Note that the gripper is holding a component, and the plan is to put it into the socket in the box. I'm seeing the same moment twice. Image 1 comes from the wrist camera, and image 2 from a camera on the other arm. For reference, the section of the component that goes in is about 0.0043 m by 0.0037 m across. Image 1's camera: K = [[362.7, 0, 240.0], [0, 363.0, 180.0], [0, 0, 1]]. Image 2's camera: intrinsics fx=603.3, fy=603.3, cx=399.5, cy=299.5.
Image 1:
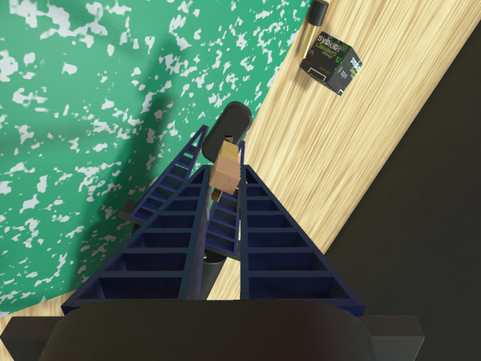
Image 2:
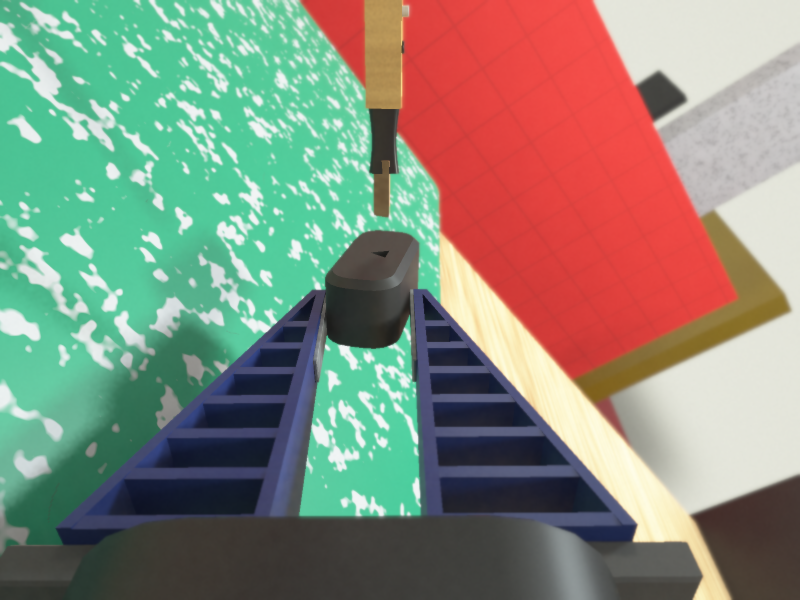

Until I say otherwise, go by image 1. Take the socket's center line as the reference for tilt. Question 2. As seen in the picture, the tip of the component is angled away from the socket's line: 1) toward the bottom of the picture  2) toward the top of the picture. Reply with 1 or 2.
1

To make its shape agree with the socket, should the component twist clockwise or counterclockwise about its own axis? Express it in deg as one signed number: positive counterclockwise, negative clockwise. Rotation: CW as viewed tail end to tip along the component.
-10

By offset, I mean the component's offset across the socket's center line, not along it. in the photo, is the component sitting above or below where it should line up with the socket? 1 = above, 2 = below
1

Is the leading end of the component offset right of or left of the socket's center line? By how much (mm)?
1 mm right

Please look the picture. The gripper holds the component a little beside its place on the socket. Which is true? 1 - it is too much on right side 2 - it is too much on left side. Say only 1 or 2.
1
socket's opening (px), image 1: (228, 137)
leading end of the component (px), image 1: (229, 139)
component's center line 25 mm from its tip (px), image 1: (228, 149)
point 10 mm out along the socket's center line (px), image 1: (227, 142)
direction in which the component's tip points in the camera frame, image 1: [0.00, -0.30, 0.95]
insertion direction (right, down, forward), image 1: [0.00, -0.35, 0.94]
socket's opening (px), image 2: (381, 253)
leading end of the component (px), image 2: (384, 215)
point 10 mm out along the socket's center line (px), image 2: (382, 213)
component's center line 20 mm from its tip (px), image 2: (384, 128)
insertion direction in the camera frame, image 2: [-0.02, 0.91, 0.42]
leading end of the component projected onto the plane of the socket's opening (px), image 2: (383, 251)
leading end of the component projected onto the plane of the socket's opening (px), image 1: (230, 135)
